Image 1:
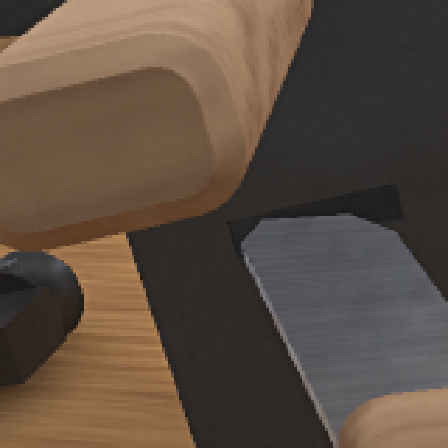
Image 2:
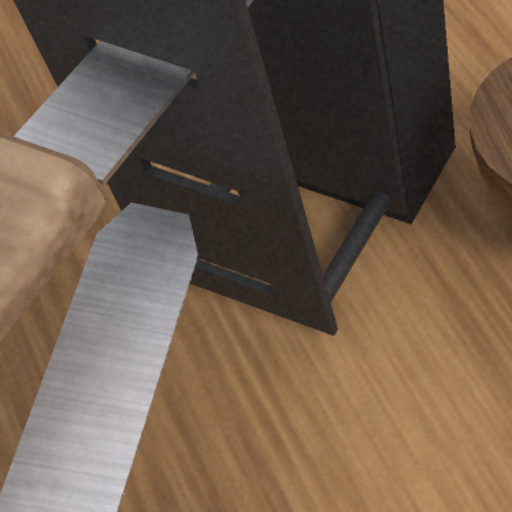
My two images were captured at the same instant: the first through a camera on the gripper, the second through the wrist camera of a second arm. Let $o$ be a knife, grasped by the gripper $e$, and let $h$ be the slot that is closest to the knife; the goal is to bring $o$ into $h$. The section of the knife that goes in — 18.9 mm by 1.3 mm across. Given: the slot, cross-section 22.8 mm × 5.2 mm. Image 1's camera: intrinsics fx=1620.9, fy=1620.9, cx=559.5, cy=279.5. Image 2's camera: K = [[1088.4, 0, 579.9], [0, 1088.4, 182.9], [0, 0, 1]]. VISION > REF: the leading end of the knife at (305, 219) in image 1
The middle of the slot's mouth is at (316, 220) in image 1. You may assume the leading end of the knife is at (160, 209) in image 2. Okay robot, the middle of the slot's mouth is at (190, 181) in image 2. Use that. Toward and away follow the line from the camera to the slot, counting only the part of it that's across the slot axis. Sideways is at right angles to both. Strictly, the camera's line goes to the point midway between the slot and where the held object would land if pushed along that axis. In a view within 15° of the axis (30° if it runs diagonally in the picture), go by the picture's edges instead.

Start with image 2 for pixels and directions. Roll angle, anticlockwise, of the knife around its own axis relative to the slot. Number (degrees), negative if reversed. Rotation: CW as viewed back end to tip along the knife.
-15
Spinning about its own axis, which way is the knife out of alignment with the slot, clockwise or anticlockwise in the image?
It's out clockwise.
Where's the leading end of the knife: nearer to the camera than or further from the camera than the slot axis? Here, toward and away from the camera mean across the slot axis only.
Nearer
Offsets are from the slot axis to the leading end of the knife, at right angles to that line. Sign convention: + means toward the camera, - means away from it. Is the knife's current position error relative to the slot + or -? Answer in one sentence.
The error is +.
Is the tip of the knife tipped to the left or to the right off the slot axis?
Left
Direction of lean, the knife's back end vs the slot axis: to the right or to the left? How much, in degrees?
Right, 16°
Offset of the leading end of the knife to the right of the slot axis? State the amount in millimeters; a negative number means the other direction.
-1.5
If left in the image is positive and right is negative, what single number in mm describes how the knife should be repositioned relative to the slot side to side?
-1.5 mm
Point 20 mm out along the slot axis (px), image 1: (304, 269)
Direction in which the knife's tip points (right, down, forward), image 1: [-0.34, -0.37, 0.87]
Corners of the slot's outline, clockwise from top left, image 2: (138, 157), (237, 191), (242, 206), (145, 173)
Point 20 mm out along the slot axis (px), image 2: (133, 258)
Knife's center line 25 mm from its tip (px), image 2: (120, 326)
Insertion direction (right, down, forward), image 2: [0.35, -0.74, 0.57]
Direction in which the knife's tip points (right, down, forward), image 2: [0.10, -0.86, 0.50]
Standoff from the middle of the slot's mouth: 9.7 mm
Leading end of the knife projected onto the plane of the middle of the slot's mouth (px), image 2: (187, 172)
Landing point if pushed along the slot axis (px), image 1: (311, 197)
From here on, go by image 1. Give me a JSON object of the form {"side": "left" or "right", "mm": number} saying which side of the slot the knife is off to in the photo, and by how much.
{"side": "left", "mm": 1.3}
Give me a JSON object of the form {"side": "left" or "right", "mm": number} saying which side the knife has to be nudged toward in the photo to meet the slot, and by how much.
{"side": "right", "mm": 1.3}
